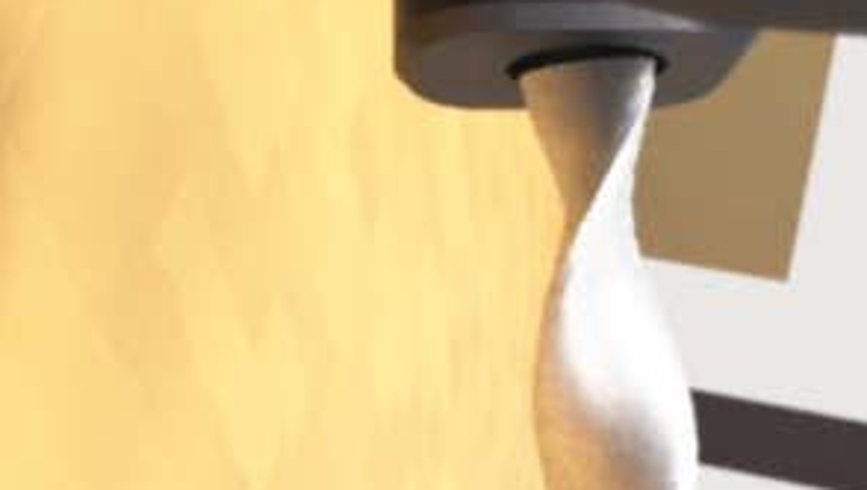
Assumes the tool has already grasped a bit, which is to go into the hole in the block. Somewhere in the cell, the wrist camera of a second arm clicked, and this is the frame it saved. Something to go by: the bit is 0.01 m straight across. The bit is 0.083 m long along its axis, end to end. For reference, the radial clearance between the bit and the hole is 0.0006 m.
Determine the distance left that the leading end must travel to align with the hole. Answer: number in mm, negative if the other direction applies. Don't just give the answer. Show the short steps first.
Leading end at [586, 70], hole at [586, 68]
Gap along the axis ≈ 0.2 mm
Pushed straight in, it lands at [586, 68]
Its miss has a component of 0.0 px left
Scale that way ≈ 14.55 px/mm
Offset = 0.0 / 14.55 = 0.0 mm
Answer: 0.0

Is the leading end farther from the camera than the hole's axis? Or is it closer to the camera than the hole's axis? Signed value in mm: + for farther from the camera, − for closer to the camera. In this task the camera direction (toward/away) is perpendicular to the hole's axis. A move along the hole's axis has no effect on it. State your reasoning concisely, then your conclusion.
Leading end at [586, 70], hole at [586, 68]
Gap along the axis ≈ 0.2 mm
Pushed straight in, it lands at [586, 68]
Its miss has a component of 0.0 px farther from the camera
Scale that way ≈ 4.11 px/mm
Offset = 0.0 / 4.11 = 0.0 mm
Answer: 0.0

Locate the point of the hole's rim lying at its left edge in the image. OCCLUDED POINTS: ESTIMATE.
[505, 72]

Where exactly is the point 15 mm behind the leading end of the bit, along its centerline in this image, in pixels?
[603, 297]

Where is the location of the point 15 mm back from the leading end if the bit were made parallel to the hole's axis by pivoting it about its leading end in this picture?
[603, 297]

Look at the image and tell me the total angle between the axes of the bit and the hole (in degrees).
0
